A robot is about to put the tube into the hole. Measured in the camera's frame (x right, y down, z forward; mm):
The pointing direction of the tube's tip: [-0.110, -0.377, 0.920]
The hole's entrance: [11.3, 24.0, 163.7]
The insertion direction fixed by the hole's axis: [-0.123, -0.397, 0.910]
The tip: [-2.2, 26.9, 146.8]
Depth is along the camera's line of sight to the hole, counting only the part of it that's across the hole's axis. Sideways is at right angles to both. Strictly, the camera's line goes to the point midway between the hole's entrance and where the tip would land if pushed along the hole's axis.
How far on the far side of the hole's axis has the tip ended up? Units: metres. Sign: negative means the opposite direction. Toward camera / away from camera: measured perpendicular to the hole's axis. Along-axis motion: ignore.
-0.0076

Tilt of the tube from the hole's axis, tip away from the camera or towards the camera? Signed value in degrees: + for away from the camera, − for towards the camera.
1.4

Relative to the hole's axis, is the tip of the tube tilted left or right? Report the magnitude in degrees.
Right, 0.5 degrees

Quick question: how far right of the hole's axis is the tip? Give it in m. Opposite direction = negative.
-0.0140
